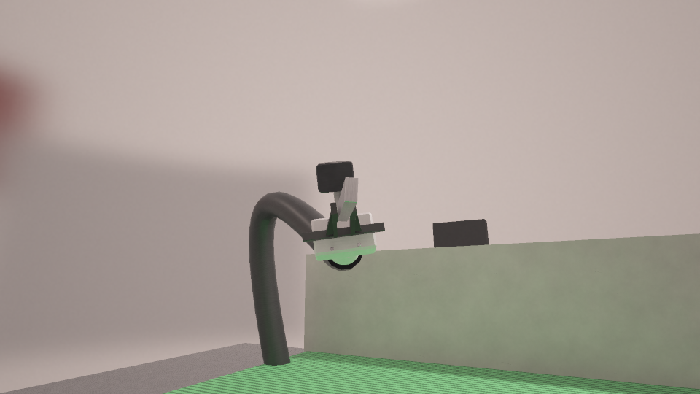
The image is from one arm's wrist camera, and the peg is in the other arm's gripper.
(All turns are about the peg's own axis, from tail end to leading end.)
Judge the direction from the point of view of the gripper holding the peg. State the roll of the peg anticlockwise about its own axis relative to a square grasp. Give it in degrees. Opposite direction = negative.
11
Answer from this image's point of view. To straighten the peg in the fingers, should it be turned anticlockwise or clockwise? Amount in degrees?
11° anticlockwise
